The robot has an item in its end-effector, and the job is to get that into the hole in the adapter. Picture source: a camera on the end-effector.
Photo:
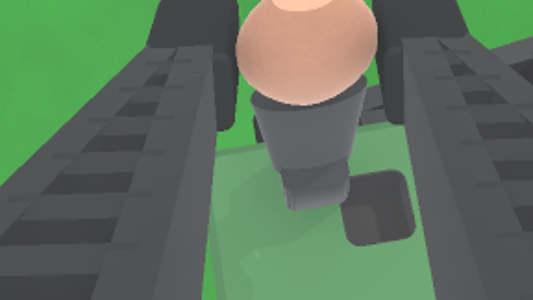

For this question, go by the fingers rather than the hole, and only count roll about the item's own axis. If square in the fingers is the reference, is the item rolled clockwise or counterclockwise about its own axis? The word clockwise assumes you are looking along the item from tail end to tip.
Counterclockwise

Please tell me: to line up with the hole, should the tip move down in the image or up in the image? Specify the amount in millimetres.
Down, 3.9 mm

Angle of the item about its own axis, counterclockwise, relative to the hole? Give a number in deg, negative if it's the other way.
0.2
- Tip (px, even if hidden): (312, 176)
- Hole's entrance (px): (376, 207)
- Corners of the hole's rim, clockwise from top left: (336, 180), (402, 168), (416, 235), (349, 246)
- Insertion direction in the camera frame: [0.06, 0.46, 0.89]
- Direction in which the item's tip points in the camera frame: [0.06, 0.46, 0.89]

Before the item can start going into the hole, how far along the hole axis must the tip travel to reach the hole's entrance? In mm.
Can't tell exactly when looking along the axis: roughly 0 to 12 mm. A look from the side would help.
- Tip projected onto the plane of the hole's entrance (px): (312, 180)
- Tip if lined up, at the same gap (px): (376, 203)
